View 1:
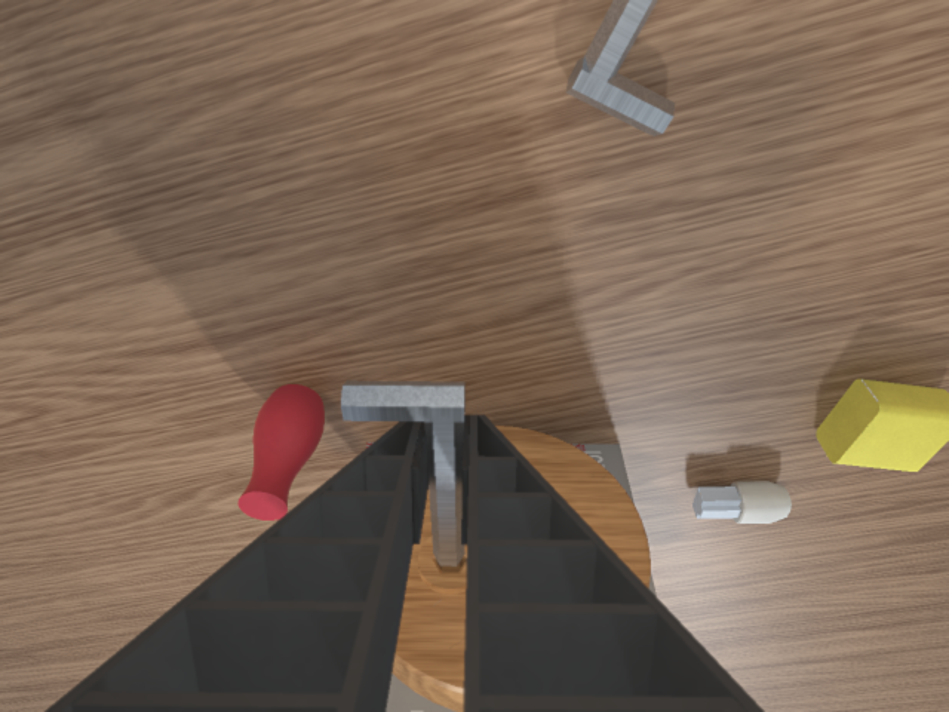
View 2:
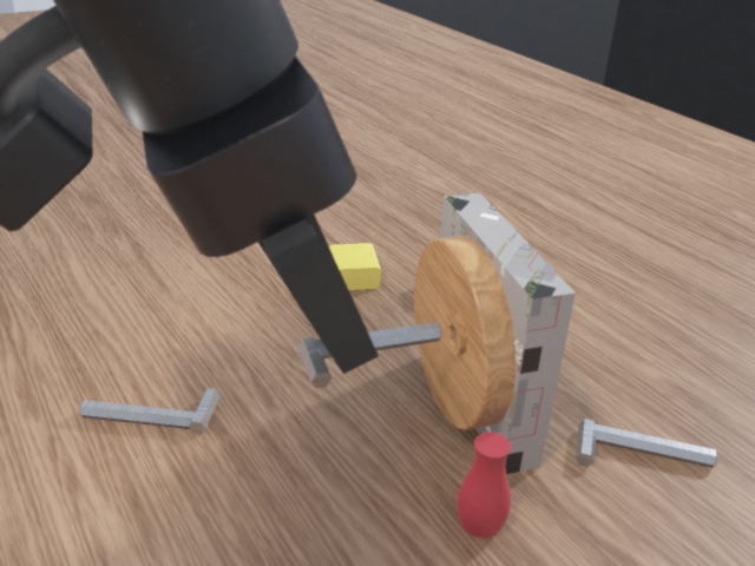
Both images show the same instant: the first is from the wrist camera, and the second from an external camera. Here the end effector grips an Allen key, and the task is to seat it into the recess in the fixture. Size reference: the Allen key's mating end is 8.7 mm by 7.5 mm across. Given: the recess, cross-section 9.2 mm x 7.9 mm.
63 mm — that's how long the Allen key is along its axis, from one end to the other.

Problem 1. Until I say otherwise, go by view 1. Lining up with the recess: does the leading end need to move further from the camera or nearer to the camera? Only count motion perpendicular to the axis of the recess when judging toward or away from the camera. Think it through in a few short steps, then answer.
View 1: leading end at [449, 554], recess at [450, 558]
View 2: leading end at [438, 331], recess at [452, 334]
Let g be the gap along the axis, d the offset away from view 1's camera, and s the offset to the right in view 1
s ≈ -0.4 mm
In view 1 it looks 0.9 mm out along the axis: 0.51 g + 0.86 d = 0.9
In view 2 it looks 5.7 mm out along the axis: 0.94 g + 0.19 d + 0.29 s = 5.7
Solving: g = 6.8 mm, d = -3.0 mm
=> further
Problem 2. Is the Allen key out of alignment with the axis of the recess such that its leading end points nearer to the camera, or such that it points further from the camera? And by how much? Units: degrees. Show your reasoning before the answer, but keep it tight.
If it were straight, the Allen key would be seen about 31° from end-on
It's seen about 31° from end-on
Its tail end leans 31 - 31 = 0°
=> 0 degrees
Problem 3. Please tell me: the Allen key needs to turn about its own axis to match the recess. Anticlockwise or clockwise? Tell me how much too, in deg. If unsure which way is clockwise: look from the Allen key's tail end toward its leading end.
0 degrees
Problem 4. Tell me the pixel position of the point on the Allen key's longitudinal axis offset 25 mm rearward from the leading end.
[447, 499]
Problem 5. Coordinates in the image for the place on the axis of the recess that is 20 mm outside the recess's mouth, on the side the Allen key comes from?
[449, 516]
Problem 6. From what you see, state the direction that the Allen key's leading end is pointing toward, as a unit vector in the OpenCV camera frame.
[-0.01, 0.77, 0.64]
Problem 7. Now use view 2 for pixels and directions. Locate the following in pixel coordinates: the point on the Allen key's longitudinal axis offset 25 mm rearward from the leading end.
[385, 339]
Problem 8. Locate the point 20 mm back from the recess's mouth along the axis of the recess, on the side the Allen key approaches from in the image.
[410, 341]
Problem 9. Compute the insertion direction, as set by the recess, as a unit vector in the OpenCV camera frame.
[0.96, -0.12, 0.26]
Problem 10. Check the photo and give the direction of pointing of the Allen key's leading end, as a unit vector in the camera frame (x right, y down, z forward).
[0.96, -0.12, 0.26]
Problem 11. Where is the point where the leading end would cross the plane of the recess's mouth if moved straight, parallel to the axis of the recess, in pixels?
[453, 329]
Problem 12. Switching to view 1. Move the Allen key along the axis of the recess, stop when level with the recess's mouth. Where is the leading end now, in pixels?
[449, 567]
